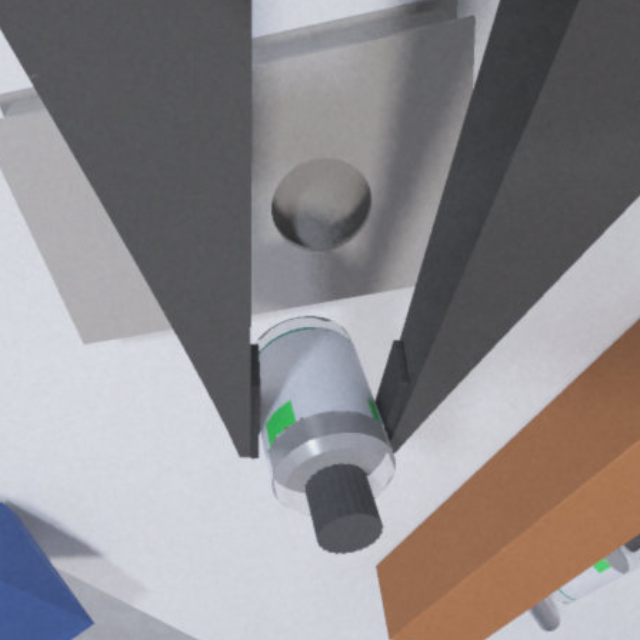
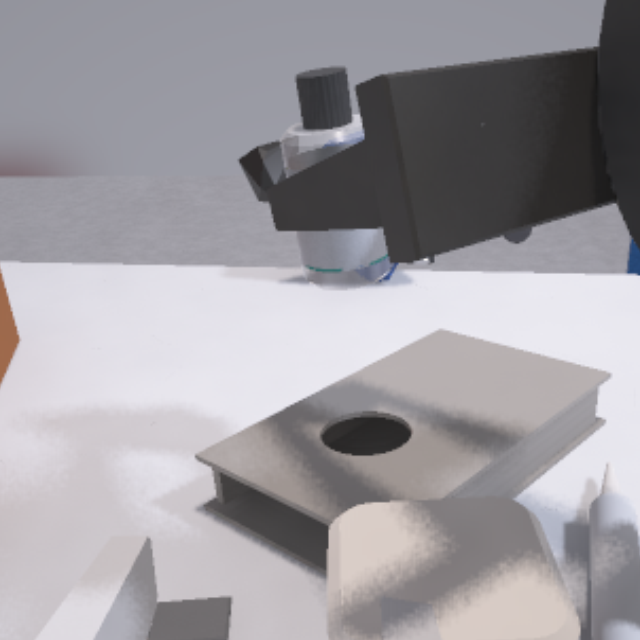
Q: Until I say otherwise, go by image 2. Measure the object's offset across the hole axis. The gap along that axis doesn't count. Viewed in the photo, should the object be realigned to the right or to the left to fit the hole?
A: Right
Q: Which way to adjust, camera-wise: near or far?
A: Near.
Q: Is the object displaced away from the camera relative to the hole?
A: Yes
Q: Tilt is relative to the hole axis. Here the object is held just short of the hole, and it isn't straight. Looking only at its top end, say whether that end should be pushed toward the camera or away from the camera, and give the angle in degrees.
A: Away from the camera, 3.4°
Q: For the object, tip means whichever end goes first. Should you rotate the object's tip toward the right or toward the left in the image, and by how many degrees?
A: Toward the left, 4.8°
